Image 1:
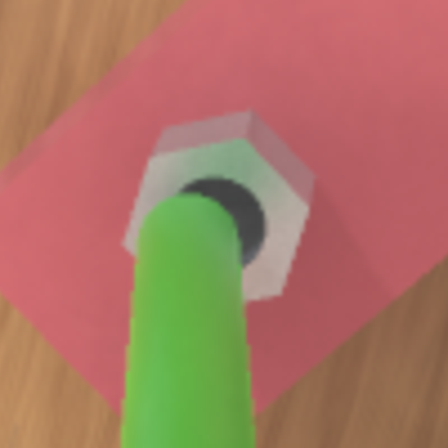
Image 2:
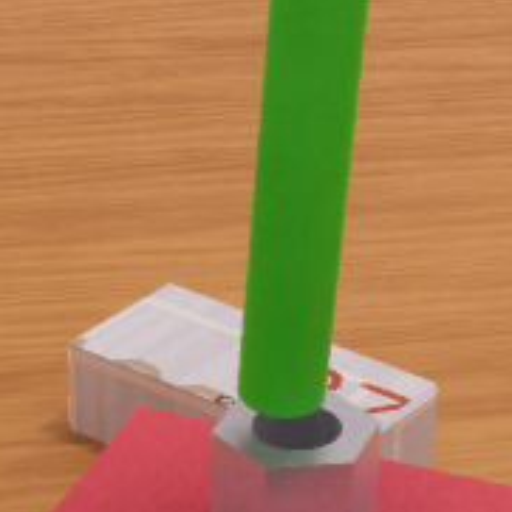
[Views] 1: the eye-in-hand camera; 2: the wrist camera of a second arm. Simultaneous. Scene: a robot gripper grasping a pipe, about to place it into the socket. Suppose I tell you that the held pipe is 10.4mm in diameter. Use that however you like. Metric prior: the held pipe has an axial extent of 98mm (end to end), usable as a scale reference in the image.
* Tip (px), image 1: (188, 243)
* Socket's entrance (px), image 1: (215, 226)
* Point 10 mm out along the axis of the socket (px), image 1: (206, 254)
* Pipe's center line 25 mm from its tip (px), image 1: (188, 319)
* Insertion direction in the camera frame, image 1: [0.10, -0.27, 0.96]
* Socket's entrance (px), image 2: (296, 426)
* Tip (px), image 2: (281, 391)
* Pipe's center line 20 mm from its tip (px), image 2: (295, 245)
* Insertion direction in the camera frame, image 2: [-0.05, 0.83, 0.56]
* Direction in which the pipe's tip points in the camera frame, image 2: [-0.10, 0.77, 0.63]
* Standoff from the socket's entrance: 3.5 mm
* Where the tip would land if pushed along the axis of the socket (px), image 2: (280, 417)
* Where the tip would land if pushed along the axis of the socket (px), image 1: (191, 233)

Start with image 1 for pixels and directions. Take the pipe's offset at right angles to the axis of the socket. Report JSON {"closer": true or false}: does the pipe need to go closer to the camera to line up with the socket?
{"closer": true}

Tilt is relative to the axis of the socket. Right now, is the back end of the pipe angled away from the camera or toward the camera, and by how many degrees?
Toward the camera, 2 degrees

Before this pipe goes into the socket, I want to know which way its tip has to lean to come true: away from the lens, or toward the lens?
Toward the lens

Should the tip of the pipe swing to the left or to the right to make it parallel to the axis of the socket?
Right

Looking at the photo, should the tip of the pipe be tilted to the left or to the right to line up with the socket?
To the right.
